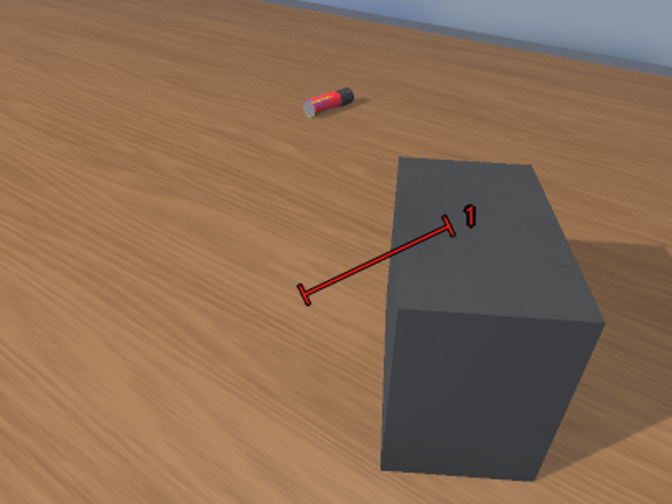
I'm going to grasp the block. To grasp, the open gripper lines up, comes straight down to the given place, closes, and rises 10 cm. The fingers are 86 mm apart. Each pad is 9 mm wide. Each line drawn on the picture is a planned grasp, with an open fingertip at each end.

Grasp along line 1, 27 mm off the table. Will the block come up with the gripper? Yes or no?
No
